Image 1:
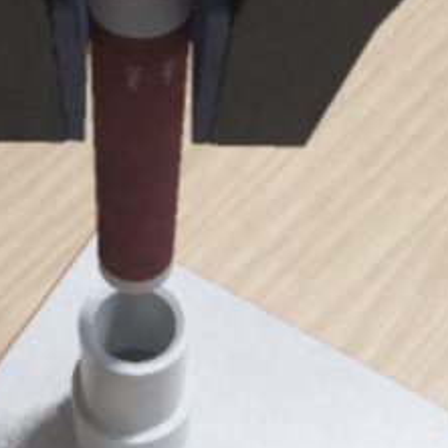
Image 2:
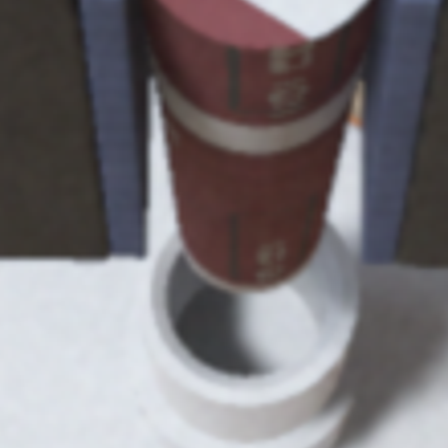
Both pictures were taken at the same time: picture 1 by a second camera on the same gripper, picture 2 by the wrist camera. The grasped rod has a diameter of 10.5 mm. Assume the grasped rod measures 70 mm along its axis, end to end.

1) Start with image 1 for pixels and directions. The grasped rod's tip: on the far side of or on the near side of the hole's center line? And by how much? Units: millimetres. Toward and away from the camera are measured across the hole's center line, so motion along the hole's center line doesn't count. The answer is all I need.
1 mm to the near side
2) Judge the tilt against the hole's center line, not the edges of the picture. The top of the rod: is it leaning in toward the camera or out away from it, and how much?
Out away from the camera, 3 degrees
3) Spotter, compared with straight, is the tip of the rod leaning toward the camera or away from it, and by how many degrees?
Toward the camera, 3°
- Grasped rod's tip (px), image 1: (135, 261)
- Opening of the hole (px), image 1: (135, 321)
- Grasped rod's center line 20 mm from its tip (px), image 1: (137, 175)
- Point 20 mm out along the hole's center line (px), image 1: (136, 259)
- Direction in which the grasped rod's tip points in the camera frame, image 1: [-0.01, 0.49, 0.87]
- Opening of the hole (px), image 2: (246, 294)
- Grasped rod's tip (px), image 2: (250, 220)
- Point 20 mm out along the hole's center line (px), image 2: (247, 241)
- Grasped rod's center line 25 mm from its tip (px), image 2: (253, 147)
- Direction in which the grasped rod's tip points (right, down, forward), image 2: [-0.01, 0.00, 1.00]
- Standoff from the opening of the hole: 22 mm
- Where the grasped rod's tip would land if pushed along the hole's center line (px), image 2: (249, 279)
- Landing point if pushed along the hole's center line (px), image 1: (133, 328)
